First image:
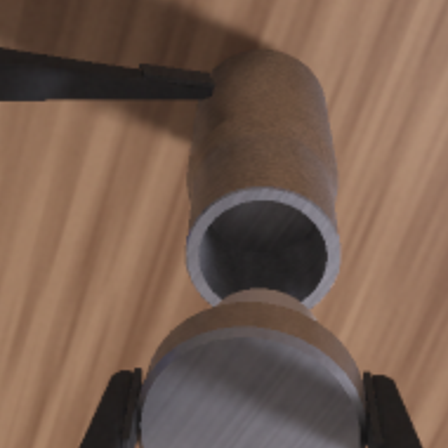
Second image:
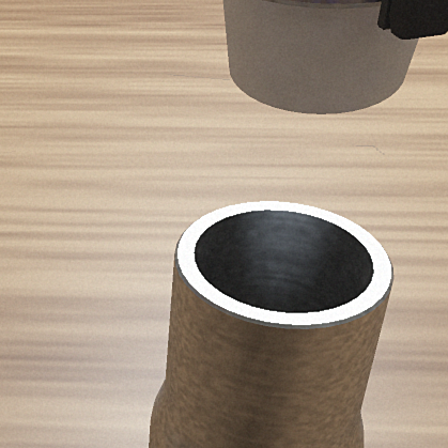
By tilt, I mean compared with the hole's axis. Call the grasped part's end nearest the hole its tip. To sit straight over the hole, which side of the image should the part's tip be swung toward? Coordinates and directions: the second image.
Left

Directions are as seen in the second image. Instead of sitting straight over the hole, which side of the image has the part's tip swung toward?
Right

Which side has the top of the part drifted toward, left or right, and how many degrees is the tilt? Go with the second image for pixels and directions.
Left, 2°

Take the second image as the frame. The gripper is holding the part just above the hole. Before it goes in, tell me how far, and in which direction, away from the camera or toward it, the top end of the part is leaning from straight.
6 degrees, toward the camera

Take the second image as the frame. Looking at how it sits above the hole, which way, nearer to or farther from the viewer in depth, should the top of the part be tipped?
Away from the viewer
